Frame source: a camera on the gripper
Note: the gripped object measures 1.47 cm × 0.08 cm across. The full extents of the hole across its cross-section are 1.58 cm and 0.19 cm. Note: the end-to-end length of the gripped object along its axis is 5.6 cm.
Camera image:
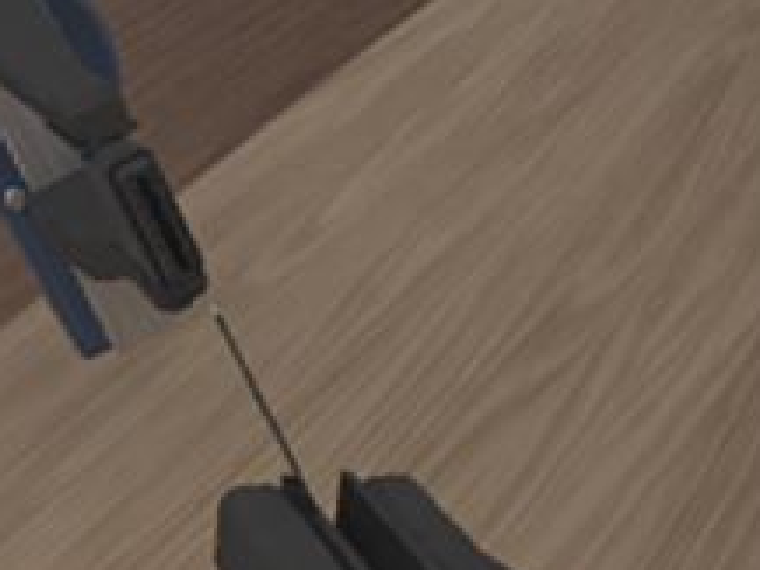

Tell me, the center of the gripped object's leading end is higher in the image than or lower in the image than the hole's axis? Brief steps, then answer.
Tip at (233, 348), hole at (165, 225)
Gap along the axis ≈ 14.4 mm
Pushed straight in, it lands at (203, 319)
Its miss has a component of 90.4 px toward the bottom of the picture
Scale that way ≈ 6.48 px/mm
Offset = 90.4 / 6.48 = 14.0 mm
Answer: lower
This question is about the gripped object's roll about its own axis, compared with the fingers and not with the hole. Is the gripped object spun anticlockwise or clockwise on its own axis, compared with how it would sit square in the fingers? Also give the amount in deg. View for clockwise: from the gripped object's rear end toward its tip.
anticlockwise, 28°
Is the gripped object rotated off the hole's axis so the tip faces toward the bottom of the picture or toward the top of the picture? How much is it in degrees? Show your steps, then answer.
Tip at (233, 348)
30 mm back along its center line: (280, 439)
If it were straight, that would be at (311, 425)
The difference has a component of 17.2 px toward the bottom of the picture
At about 8.05 px/mm, that's 17.2 / 8.05 = 2.1 mm
Its rear end leans asin(2.1 / 30) = 4° that way, so its tip points toward the top of the picture
Answer: up, 4°
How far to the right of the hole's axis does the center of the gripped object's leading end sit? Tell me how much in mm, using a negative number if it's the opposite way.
7.8
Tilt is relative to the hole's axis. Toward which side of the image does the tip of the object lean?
Right
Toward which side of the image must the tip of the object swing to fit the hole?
Left
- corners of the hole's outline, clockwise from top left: (136, 181), (147, 175), (192, 268), (181, 274)
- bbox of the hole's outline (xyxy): [136, 175, 192, 274]
